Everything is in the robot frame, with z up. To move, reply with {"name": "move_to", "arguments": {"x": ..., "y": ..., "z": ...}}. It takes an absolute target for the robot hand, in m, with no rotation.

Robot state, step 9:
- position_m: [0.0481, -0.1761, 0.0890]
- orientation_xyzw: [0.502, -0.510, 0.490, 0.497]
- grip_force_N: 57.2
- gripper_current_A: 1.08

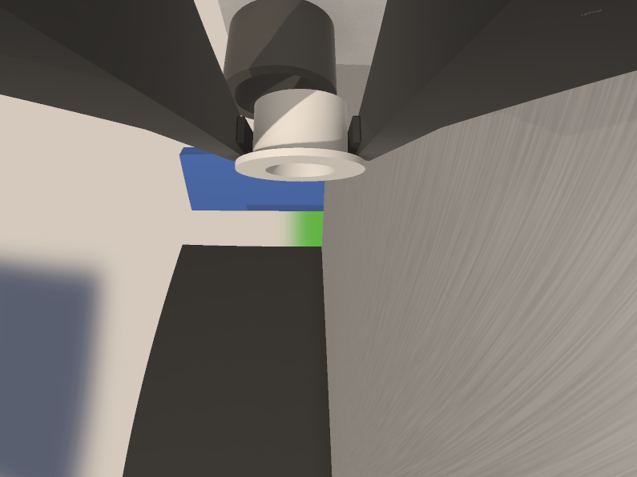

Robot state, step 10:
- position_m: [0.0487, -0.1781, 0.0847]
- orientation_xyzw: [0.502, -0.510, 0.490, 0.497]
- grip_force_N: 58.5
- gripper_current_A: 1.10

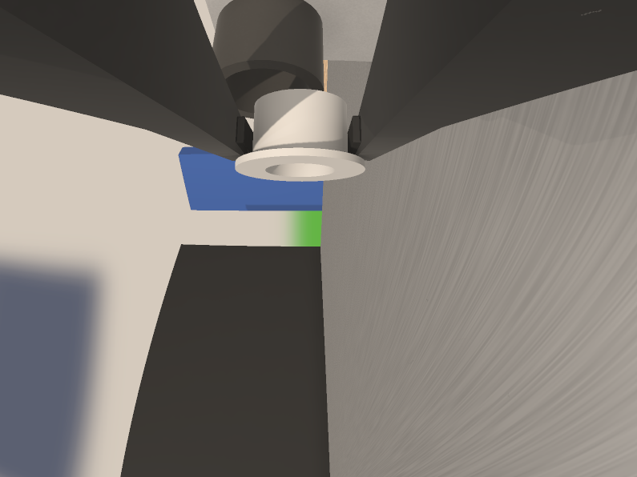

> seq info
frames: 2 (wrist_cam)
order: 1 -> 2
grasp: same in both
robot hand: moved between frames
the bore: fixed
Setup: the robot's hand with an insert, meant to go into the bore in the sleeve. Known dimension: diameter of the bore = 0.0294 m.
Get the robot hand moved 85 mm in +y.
{"name": "move_to", "arguments": {"x": 0.0487, "y": -0.0931, "z": 0.0847}}
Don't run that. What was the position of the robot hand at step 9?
[0.0481, -0.1761, 0.0890]
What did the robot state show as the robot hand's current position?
[0.0487, -0.1781, 0.0847]
